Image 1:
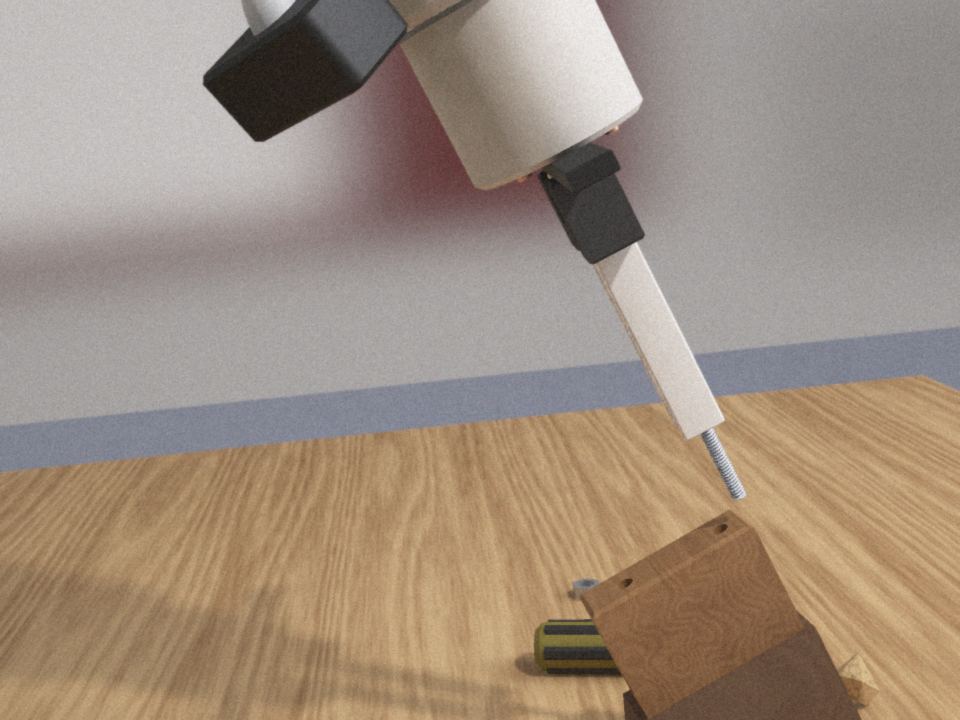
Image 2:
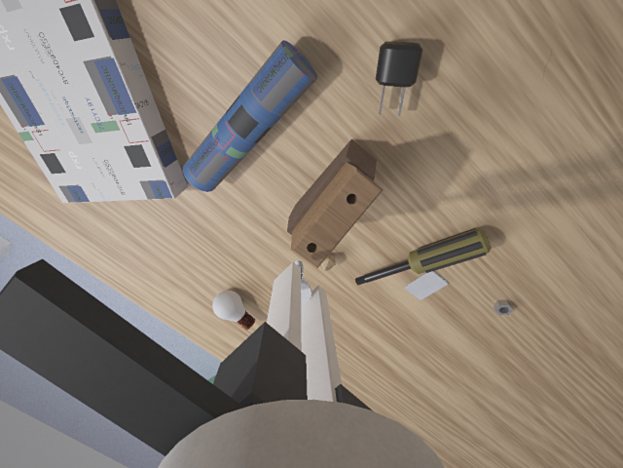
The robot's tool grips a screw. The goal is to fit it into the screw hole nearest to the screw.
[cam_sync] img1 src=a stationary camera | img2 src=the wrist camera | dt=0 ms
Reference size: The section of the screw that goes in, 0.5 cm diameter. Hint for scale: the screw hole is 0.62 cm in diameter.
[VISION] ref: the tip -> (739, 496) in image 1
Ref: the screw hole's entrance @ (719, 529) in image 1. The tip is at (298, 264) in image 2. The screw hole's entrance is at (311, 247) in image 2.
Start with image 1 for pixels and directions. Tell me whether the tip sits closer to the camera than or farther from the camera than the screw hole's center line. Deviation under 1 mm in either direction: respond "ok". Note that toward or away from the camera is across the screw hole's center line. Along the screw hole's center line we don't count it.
ok
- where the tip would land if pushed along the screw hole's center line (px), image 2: (298, 259)
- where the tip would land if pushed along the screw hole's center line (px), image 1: (748, 515)
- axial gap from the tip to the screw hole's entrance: 7.3 mm
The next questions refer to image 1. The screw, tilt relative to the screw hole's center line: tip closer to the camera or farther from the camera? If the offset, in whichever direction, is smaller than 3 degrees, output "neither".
neither
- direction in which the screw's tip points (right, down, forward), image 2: [-0.02, -0.30, 0.96]
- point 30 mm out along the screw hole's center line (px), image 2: (314, 267)
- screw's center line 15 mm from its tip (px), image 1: (720, 458)
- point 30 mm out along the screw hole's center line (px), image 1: (680, 453)
